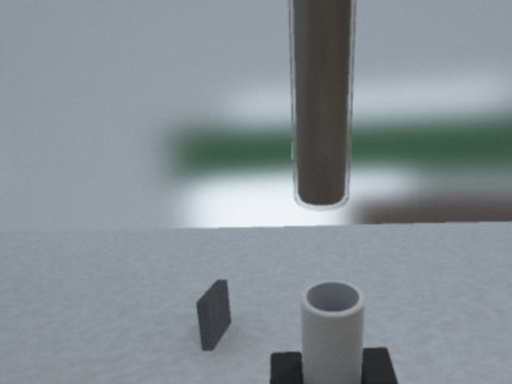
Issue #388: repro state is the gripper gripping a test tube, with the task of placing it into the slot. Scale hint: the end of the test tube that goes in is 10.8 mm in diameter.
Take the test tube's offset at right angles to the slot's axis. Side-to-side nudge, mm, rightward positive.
2.5 mm

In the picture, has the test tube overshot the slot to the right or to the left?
It has overshot to the left.

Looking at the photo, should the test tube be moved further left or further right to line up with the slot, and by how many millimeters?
Further right, 2.5 mm

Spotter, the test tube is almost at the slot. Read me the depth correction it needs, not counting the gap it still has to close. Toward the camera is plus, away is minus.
-8.6 mm

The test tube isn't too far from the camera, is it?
No, it isn't.

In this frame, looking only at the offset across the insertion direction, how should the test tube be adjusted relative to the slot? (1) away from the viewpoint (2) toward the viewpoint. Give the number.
1
